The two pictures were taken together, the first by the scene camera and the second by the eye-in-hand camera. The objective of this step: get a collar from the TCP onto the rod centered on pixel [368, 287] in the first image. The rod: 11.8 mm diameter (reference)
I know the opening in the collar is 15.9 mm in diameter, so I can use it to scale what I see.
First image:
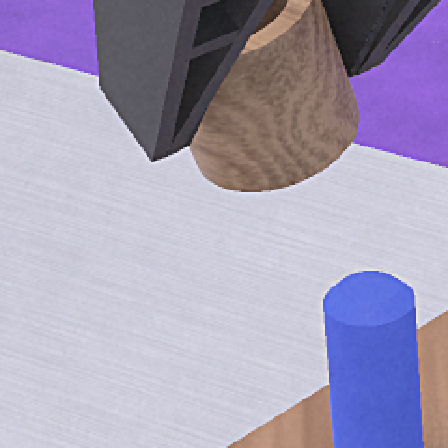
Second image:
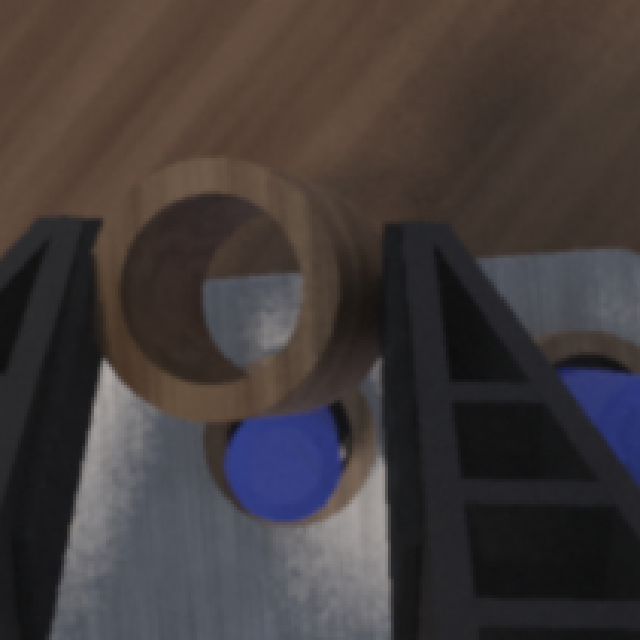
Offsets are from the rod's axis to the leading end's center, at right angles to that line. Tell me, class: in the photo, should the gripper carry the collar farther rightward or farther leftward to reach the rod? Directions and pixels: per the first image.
It should carry it farther rightward.
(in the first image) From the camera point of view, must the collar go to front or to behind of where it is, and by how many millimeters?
To front, 13 mm
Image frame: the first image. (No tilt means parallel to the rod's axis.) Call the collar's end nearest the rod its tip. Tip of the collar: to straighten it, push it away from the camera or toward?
Toward
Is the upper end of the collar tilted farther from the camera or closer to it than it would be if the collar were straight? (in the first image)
closer
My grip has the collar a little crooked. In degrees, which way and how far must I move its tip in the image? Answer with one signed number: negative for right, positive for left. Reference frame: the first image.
12.6°
